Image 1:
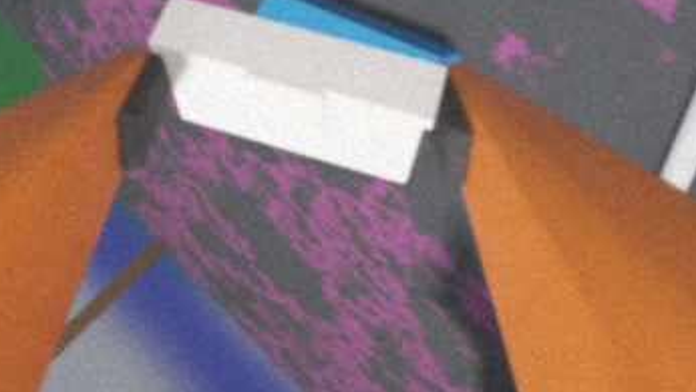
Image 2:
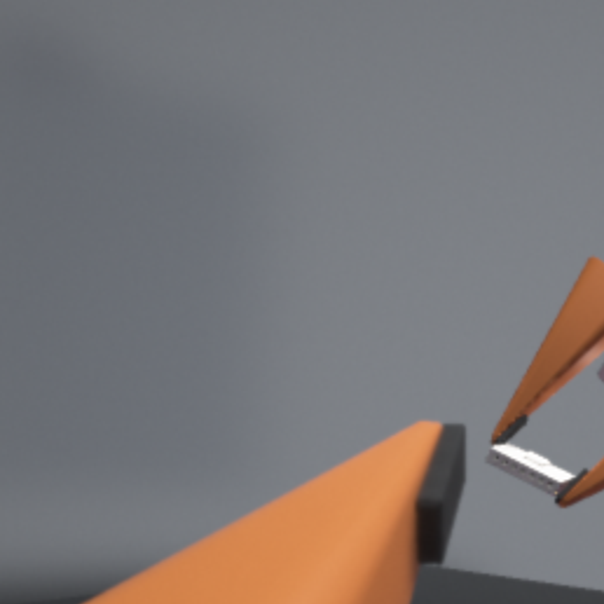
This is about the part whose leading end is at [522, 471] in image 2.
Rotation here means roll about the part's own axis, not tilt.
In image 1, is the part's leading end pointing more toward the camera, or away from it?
away

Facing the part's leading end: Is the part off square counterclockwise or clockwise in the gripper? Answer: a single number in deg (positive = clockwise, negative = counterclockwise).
-15.8

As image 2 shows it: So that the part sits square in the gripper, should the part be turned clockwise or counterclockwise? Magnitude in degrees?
clockwise, 15.8 deg

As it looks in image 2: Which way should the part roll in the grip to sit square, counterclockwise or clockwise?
clockwise
